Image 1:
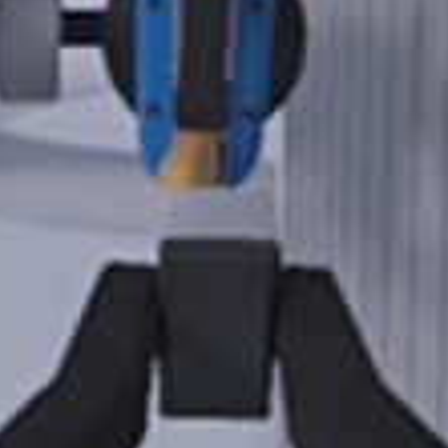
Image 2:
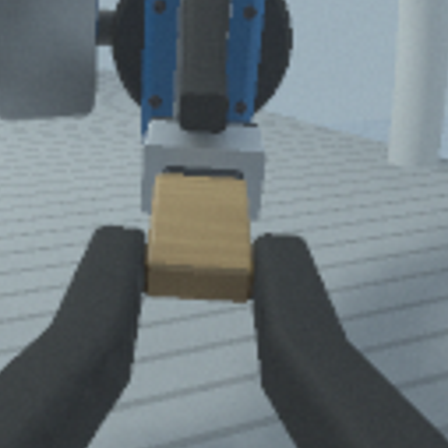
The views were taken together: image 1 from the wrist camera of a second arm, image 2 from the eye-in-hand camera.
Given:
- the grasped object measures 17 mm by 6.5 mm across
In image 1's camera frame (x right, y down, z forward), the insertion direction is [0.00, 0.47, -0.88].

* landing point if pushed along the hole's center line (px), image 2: (200, 153)

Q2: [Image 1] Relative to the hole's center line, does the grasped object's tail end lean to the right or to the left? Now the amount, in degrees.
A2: right, 8°

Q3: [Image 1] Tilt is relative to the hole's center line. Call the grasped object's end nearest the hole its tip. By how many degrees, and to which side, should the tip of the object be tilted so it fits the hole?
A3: 8° to the right
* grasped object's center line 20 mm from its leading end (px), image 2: (199, 248)
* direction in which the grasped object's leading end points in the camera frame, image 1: [-0.14, 0.46, -0.88]
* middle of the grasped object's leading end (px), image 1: (176, 213)
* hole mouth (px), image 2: (202, 183)
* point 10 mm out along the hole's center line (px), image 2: (202, 200)
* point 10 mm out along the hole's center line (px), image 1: (215, 245)
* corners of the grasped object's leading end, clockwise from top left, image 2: (159, 175), (242, 181), (239, 205), (158, 199)
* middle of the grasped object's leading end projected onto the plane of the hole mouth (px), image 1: (171, 263)
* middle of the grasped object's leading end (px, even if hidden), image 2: (200, 190)

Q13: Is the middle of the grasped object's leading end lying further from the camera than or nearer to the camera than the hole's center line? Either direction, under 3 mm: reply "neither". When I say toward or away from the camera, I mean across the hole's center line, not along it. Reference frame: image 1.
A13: neither

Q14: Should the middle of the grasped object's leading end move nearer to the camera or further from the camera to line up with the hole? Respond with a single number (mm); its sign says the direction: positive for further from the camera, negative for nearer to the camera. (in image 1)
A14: +1

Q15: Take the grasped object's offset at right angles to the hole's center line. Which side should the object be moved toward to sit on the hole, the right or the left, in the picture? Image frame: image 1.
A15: right

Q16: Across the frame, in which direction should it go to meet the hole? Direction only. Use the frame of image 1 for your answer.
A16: right
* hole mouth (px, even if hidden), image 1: (216, 269)
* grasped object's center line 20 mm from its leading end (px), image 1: (194, 179)
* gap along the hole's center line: 23 mm
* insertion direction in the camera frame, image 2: [0.02, -0.48, 0.88]

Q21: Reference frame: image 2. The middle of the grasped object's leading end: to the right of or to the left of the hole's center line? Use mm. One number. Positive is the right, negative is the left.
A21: 0
